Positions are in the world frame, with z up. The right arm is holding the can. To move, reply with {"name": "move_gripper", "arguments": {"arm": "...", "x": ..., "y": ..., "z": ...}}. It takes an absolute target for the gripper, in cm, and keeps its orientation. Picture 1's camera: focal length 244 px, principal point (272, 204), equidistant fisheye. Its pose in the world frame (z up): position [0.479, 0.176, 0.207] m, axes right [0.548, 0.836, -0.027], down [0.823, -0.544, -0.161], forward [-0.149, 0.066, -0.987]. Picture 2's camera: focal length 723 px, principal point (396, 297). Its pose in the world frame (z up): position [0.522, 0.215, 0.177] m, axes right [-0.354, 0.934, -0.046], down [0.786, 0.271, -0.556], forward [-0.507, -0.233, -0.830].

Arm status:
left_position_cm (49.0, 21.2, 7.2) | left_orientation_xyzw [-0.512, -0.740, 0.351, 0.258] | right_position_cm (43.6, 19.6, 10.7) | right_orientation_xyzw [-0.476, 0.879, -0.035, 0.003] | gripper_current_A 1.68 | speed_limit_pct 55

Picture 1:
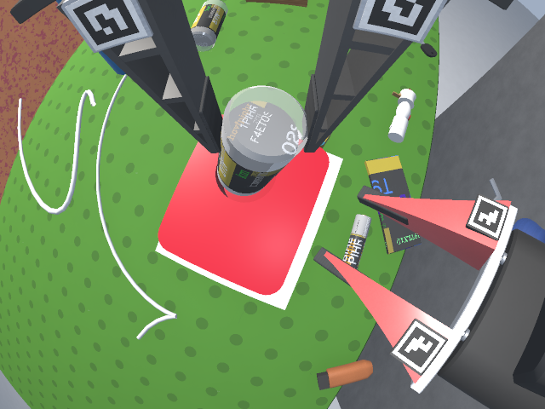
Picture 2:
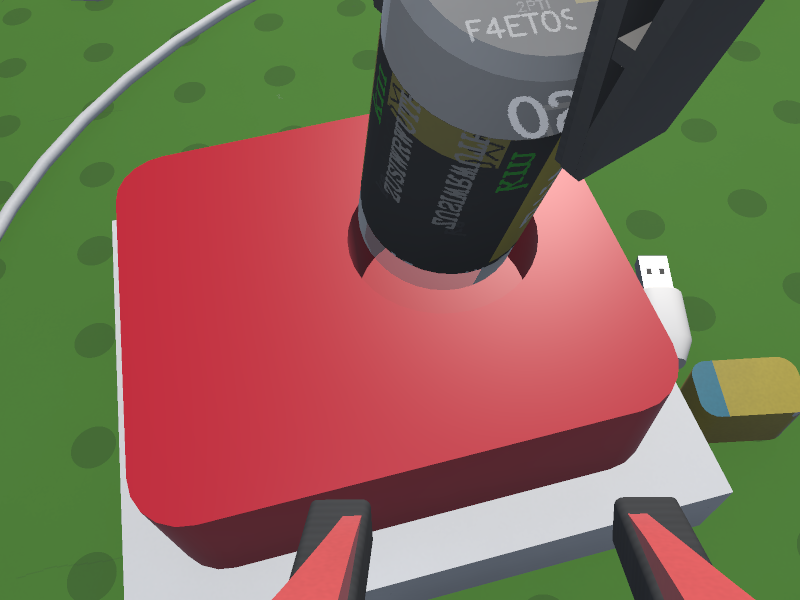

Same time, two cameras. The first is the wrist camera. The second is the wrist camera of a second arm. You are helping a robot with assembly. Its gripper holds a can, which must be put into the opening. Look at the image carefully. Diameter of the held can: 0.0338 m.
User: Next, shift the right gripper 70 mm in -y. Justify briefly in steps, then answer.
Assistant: Now at (43.6, 19.6, 10.7)
Move by (0.0, -7.0, 0.0)
x: 43.6 + 0.0 = 43.6
y: 19.6 - 7.0 = 12.6
z: 10.7 + 0.0 = 10.7
=> {"name": "move_gripper", "arguments": {"arm": "right", "x": 43.6, "y": 12.6, "z": 10.7}}

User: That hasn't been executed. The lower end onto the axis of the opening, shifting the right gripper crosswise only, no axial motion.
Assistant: {"name": "move_gripper", "arguments": {"arm": "right", "x": 43.6, "y": 19.7, "z": 10.7}}
